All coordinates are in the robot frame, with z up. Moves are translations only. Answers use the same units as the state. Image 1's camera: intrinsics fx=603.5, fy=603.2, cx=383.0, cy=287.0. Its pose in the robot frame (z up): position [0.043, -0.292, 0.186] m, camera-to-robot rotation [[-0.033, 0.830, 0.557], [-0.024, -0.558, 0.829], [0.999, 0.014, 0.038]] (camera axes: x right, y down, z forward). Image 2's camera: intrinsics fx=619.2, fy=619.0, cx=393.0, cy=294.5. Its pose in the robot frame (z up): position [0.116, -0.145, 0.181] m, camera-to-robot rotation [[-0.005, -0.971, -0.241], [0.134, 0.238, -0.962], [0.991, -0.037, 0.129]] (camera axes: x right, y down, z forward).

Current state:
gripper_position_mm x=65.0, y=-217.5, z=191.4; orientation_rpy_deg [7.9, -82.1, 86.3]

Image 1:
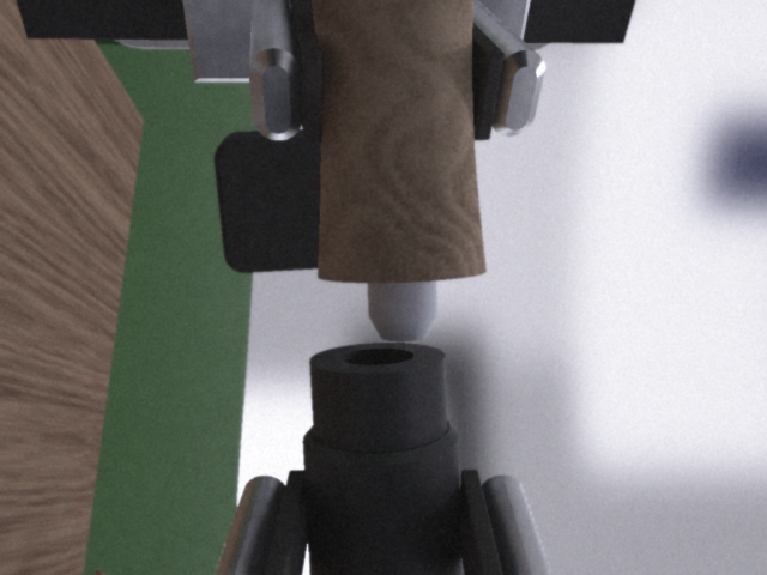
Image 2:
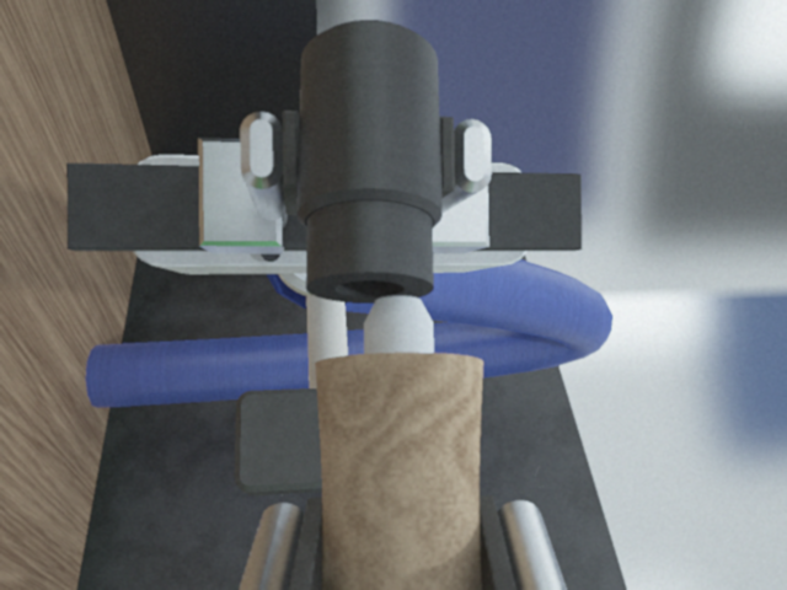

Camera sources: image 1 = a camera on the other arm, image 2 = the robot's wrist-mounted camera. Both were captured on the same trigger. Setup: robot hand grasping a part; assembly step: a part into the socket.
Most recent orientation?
[7.9, -82.1, 86.3]
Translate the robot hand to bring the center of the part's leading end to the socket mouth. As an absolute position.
x=66.2, y=-220.2, z=187.8
